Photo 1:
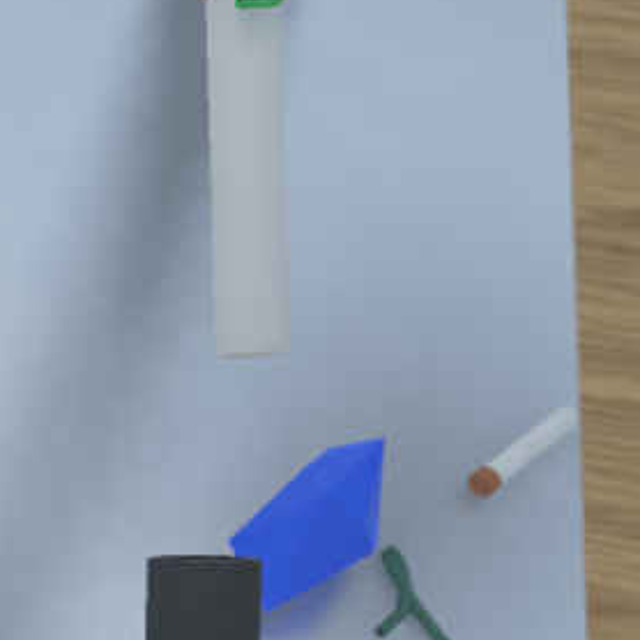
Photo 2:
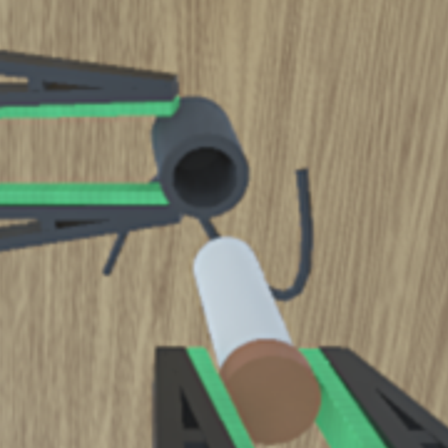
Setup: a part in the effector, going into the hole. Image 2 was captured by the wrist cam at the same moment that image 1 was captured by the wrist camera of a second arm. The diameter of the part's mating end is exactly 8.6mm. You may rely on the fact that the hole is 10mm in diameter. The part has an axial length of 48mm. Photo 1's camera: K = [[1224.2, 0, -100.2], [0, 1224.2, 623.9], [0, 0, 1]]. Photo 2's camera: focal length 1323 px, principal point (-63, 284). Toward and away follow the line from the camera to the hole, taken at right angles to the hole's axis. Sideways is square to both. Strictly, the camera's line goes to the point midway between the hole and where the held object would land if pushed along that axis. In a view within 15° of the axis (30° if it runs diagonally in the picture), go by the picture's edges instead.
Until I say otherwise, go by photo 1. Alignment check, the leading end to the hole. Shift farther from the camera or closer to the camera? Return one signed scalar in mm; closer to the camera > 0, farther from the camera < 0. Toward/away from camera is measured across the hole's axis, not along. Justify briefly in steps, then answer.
Photo 1: leading end at (252, 355), hole at (204, 557)
Photo 2: leading end at (224, 265), hole at (204, 177)
Let g be the gap along the axis, d the offset away from photo 1's camera, and s the offset to the right in photo 1
s ≈ 5.0 mm
In photo 1 it looks 24.6 mm out along the axis: 1.0 g + 0.05 d = 24.6
In photo 2 it looks -1.1 mm across the axis (right is positive): 0.87 d - 0.49 s = -1.1
Solving: g = 24.5 mm, d = 1.6 mm
So: 1.6

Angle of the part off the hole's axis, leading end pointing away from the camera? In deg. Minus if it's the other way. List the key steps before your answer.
If it were straight, the part would be seen about 96° from end-on
It's seen about 95° from end-on
Its back end leans 96 - 95 = 1° closer to the camera, so its leading end points farther from the camera
So: 1

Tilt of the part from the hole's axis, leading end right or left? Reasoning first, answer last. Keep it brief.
Leading end at (252, 355)
30 mm back along its center line: (246, 97)
If it were straight, that would be at (260, 97)
The difference has a component of 14.6 px left
At about 8.8 px/mm, that's 14.6 / 8.8 = 1.7 mm
Its back end leans asin(1.7 / 30) = 3° that way, so its leading end points right
So: right
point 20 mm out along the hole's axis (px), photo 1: (208, 392)
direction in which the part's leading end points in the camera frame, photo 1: [0.06, 0.99, 0.11]
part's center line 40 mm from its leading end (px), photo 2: (261, 372)
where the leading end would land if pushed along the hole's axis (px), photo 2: (207, 209)
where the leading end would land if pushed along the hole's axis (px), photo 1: (246, 557)

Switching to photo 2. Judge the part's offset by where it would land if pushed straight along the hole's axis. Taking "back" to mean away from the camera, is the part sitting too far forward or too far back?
too far back

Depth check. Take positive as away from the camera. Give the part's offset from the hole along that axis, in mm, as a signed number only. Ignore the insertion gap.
+5.2
